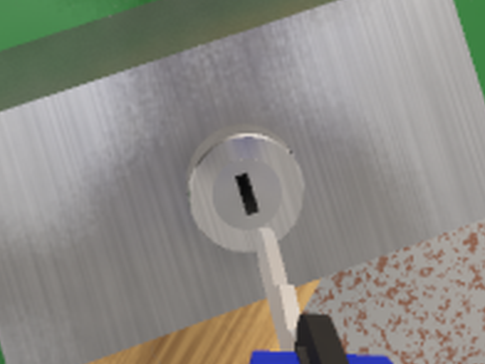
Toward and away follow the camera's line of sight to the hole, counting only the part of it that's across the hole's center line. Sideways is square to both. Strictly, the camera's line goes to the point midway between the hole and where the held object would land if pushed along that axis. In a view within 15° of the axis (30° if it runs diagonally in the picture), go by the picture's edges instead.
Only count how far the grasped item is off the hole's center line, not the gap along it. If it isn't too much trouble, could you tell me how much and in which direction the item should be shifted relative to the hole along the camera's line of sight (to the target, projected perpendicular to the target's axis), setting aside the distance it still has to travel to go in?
4.1 mm toward the camera
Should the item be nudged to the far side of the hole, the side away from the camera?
No
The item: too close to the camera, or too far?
Too far
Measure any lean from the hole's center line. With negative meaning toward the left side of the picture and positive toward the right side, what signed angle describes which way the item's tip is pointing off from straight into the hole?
+2.6°
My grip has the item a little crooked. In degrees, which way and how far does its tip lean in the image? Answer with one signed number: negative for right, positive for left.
-2.6°
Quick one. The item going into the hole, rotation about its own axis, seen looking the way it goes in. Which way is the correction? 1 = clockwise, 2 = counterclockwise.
2
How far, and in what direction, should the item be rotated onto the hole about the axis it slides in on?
20.7 degrees counterclockwise
